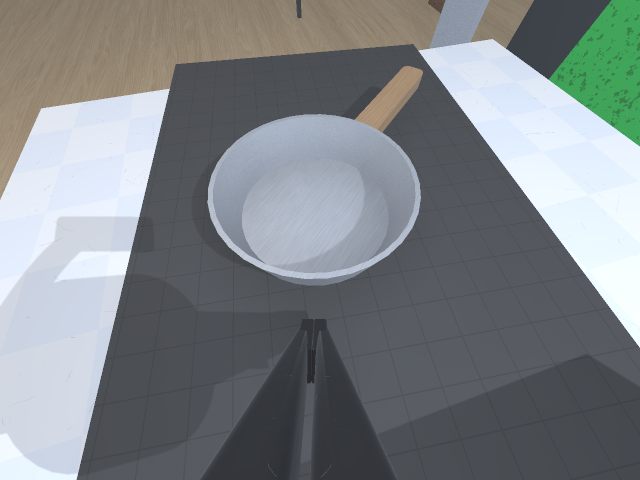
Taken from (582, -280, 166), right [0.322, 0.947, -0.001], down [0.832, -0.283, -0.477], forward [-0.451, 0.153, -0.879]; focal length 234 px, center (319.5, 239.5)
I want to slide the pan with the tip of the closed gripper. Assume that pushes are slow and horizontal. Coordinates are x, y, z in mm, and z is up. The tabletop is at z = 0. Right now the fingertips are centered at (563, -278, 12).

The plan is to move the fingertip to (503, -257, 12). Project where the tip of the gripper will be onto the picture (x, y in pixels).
(316, 241)

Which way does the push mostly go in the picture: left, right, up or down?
up

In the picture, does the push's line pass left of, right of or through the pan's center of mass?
Through it

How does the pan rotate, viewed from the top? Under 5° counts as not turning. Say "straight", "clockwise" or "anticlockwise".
straight
